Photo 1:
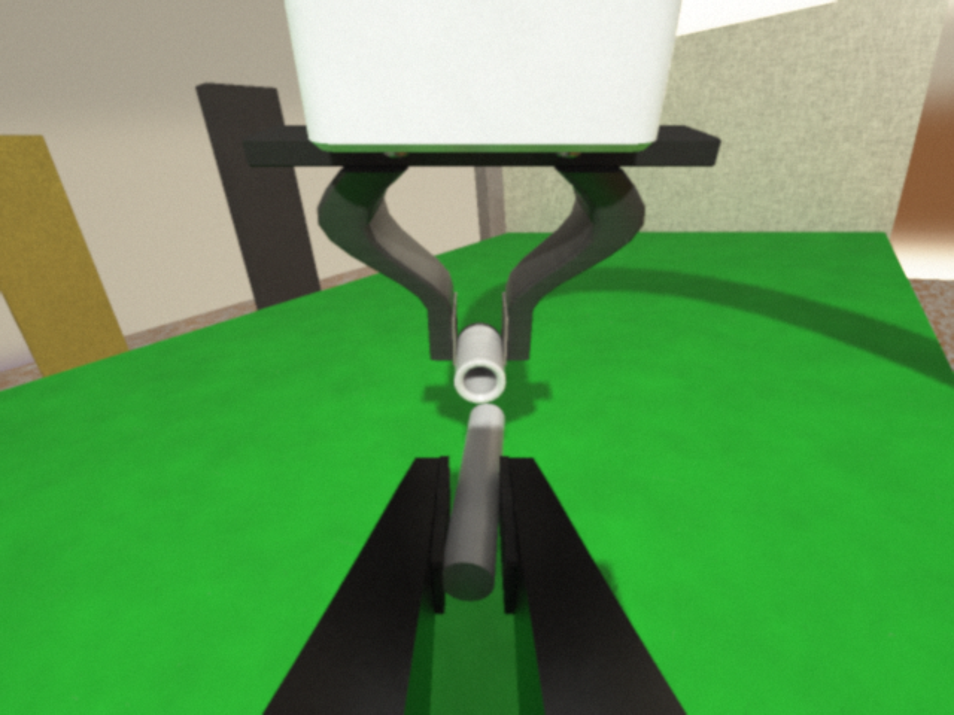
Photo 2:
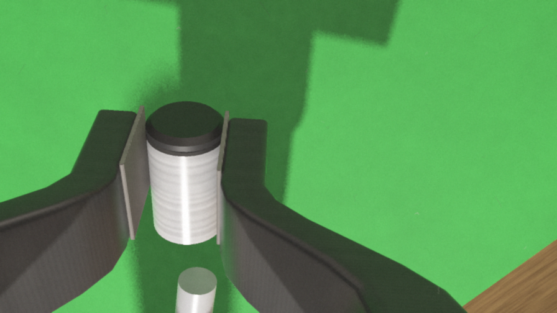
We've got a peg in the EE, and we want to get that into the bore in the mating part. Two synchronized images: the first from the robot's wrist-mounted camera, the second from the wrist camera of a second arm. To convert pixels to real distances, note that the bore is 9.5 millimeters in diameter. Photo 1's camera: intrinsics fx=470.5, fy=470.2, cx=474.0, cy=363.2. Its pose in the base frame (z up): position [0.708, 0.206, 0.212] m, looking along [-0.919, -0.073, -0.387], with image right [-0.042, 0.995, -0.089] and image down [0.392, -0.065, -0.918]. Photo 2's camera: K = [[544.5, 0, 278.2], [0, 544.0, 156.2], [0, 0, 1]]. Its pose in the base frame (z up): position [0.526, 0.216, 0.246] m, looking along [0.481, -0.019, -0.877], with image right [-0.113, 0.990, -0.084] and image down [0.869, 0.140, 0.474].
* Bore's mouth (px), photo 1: (480, 383)
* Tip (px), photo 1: (487, 419)
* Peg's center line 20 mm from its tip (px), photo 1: (480, 472)
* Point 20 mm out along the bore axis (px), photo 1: (481, 429)
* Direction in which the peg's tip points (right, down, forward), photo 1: [0.09, -0.43, 0.90]
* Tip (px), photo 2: (197, 280)
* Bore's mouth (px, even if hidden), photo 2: (189, 220)
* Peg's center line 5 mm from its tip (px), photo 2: (195, 296)
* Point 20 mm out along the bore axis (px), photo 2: (191, 285)
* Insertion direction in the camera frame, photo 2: [0.07, -0.80, -0.59]
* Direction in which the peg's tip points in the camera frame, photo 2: [0.16, -0.84, -0.52]
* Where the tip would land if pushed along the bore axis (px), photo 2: (196, 224)
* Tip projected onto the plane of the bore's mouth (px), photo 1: (485, 380)
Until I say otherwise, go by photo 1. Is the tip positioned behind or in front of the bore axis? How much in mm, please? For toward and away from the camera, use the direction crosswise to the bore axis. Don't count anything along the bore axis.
0.8 mm in front
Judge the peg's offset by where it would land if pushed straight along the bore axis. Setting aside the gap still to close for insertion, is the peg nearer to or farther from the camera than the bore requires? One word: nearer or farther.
nearer
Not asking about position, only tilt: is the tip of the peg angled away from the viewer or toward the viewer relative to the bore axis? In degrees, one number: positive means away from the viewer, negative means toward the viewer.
5
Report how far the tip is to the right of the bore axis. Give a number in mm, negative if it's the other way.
1.5
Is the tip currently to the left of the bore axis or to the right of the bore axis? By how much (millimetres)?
1.5 mm right
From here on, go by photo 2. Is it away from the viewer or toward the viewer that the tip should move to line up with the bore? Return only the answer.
Away
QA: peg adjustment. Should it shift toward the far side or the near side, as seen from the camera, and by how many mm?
Far side, 1.1 mm
